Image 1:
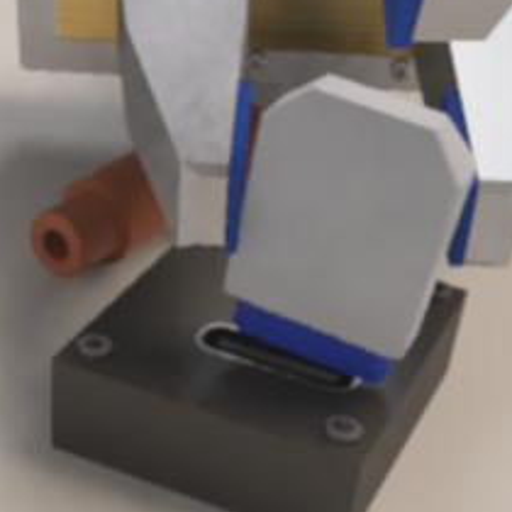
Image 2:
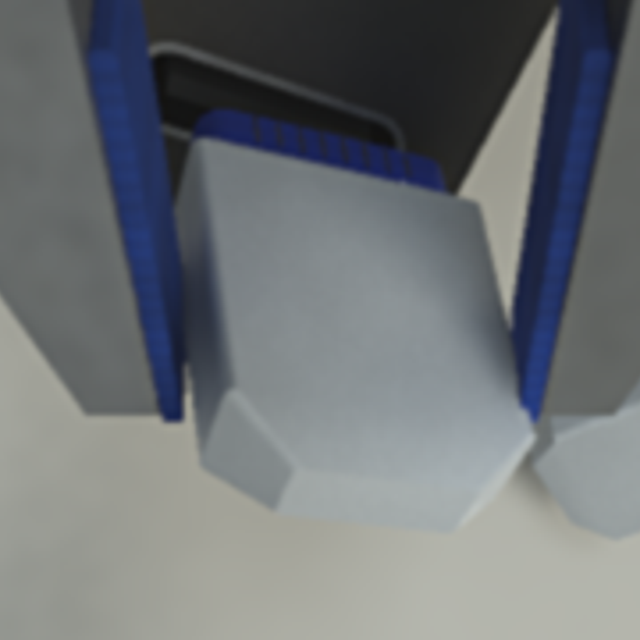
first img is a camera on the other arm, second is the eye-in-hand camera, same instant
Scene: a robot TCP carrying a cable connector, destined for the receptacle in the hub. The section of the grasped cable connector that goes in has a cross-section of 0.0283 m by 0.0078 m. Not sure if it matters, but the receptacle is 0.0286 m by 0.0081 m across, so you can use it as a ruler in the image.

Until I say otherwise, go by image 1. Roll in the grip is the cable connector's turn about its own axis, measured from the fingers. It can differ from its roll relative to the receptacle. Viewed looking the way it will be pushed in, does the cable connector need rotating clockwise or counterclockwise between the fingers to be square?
counterclockwise
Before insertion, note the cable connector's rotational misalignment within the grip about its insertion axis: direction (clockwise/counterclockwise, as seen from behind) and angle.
Clockwise, 21°
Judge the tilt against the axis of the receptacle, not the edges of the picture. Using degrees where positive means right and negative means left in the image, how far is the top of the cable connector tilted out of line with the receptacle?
6°
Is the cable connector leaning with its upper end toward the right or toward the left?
Its upper end is leaning toward the right.
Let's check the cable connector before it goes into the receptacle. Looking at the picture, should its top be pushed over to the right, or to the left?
Left
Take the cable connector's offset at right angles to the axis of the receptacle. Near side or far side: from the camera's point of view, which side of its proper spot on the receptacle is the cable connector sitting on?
Near side
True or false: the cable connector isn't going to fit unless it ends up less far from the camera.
False
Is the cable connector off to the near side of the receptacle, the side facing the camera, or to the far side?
near
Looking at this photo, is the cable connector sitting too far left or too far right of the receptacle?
It's sitting too far right.
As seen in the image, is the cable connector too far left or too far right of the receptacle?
Too far right
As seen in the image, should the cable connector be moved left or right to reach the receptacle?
Left
